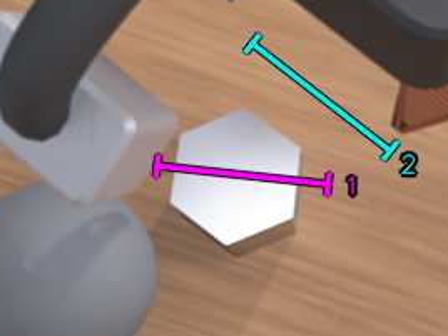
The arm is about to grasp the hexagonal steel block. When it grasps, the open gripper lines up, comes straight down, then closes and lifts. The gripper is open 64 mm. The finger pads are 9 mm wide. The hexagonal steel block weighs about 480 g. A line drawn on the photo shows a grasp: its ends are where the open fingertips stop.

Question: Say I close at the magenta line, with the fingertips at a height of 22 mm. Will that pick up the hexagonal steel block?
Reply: Yes.
